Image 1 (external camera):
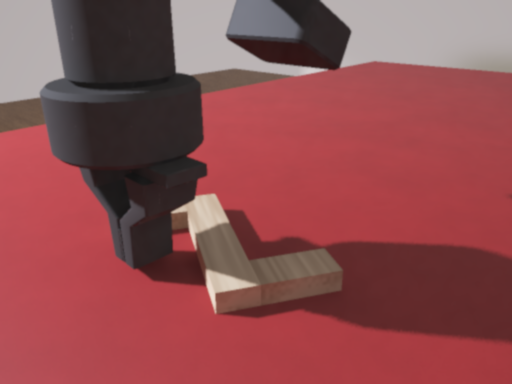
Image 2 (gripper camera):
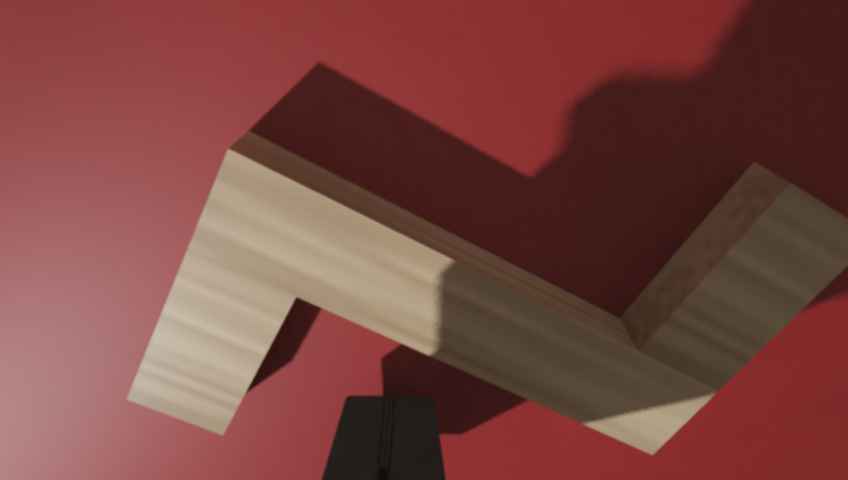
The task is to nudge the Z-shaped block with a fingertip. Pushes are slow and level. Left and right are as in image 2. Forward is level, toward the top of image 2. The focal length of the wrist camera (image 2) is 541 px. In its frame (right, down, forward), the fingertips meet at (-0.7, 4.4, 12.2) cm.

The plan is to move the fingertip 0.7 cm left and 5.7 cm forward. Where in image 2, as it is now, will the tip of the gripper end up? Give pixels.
(344, 200)

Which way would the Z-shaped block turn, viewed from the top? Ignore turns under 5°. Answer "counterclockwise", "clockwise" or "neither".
clockwise
